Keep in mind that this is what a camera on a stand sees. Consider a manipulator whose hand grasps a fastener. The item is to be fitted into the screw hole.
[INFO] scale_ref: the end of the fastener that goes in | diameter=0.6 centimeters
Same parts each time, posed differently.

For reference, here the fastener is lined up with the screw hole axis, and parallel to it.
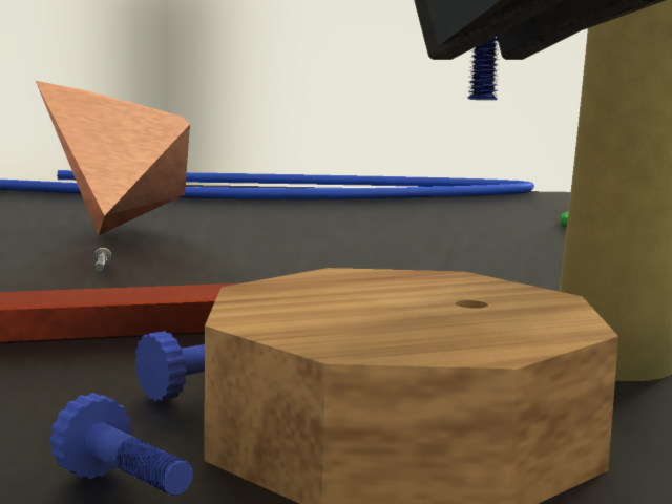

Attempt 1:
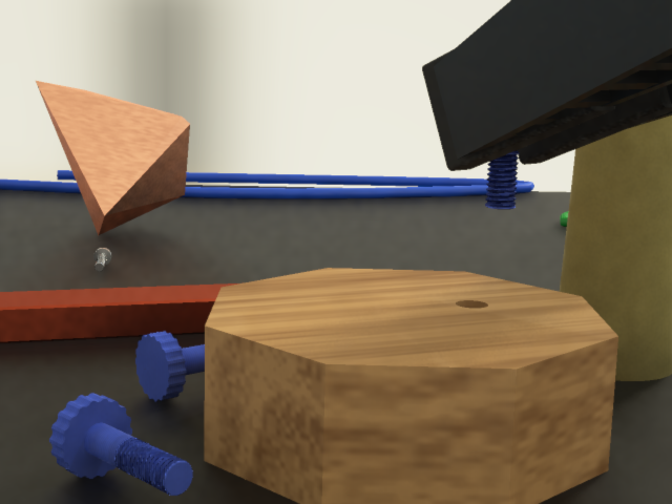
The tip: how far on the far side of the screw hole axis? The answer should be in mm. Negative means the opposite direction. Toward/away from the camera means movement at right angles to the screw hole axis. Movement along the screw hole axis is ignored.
-4.4
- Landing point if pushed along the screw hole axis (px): (494, 310)
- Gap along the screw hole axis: 20.5 mm

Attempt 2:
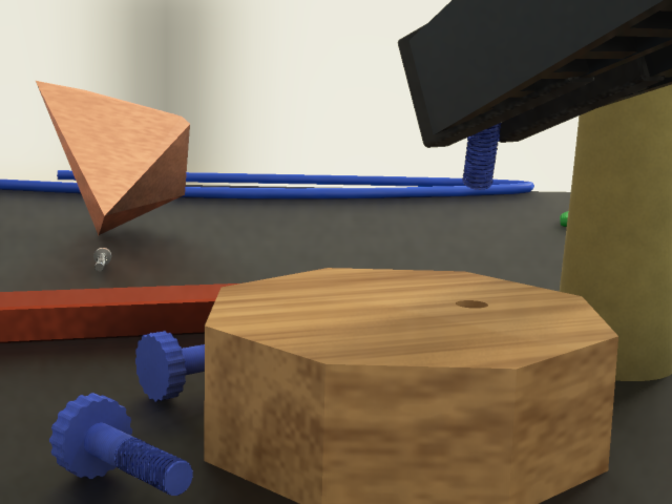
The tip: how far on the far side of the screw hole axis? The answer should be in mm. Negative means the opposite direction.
-2.7
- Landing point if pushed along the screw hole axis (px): (470, 307)
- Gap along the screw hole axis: 24.7 mm

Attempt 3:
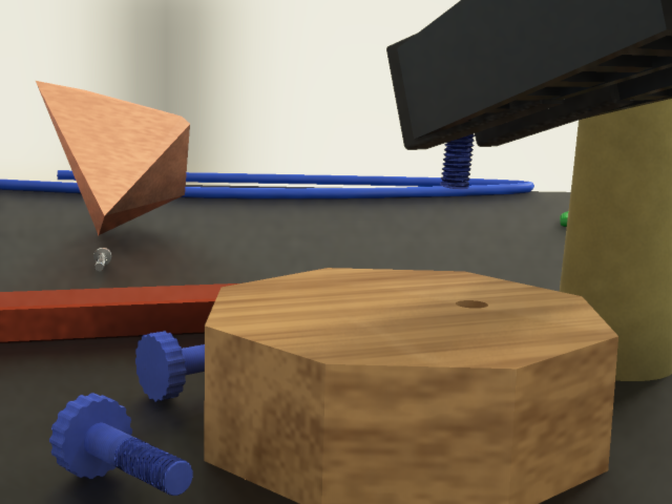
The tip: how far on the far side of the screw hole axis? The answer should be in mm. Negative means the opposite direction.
3.9
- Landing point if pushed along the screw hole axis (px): (449, 298)
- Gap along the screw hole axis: 22.9 mm

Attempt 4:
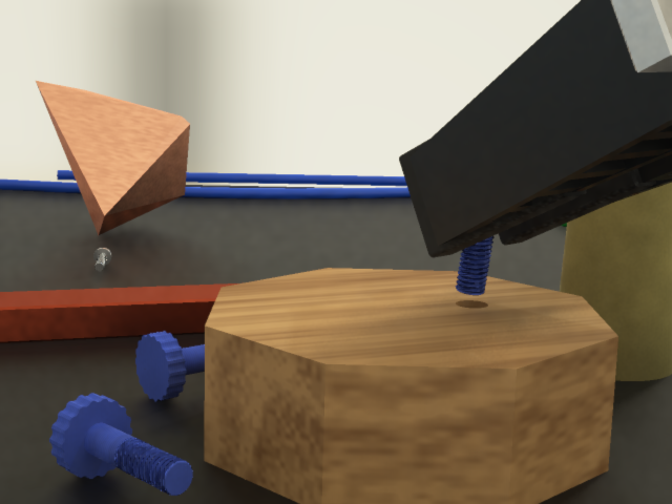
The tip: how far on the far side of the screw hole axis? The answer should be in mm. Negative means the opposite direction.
-2.0
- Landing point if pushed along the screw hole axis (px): (469, 306)
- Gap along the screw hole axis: 3.2 mm

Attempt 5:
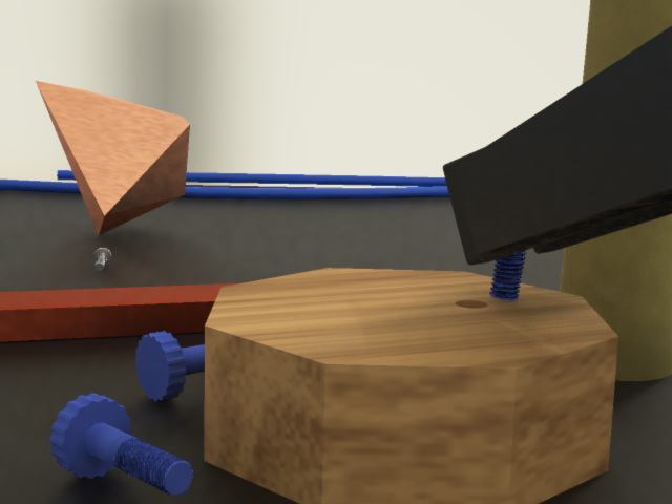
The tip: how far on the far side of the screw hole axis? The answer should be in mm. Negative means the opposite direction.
3.7
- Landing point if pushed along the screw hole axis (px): (503, 301)
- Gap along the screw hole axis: 0.9 mm

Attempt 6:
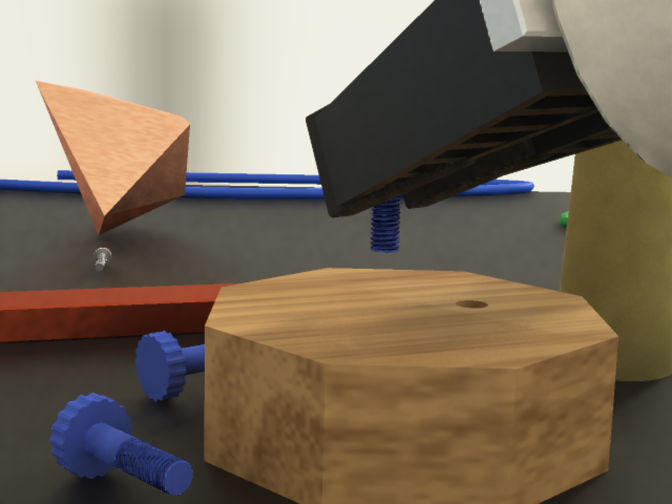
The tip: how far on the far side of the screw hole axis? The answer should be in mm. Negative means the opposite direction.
0.8
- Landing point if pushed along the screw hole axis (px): (382, 299)
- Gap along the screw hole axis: 10.0 mm

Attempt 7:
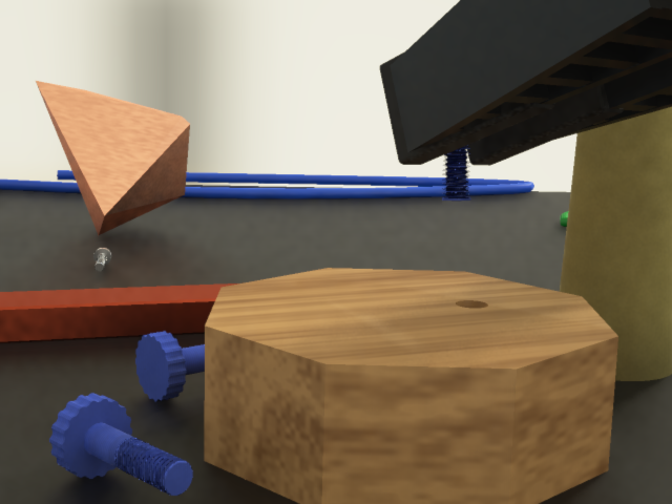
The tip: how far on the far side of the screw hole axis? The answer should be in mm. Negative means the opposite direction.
4.6
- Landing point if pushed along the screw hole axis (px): (451, 297)
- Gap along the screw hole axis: 20.0 mm
